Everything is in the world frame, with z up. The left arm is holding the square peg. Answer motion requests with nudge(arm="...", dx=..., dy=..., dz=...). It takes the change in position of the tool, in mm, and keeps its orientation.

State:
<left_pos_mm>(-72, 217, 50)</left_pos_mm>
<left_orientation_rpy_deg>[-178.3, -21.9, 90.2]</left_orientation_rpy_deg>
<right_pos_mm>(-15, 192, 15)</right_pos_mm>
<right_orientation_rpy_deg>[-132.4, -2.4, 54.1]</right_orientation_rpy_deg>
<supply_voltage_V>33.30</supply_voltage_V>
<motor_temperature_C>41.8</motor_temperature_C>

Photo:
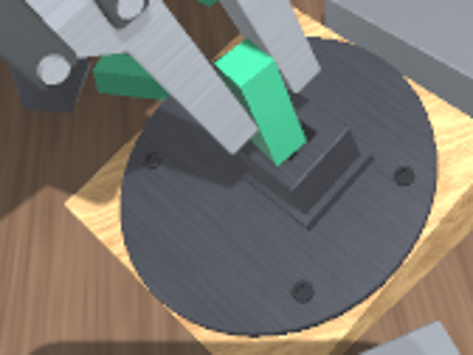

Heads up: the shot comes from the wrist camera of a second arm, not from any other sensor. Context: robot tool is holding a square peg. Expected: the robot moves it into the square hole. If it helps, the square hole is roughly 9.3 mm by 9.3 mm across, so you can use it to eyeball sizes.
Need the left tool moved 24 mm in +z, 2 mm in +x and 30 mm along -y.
nudge(arm="left", dx=2, dy=-30, dz=24)
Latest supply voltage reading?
33.30 V
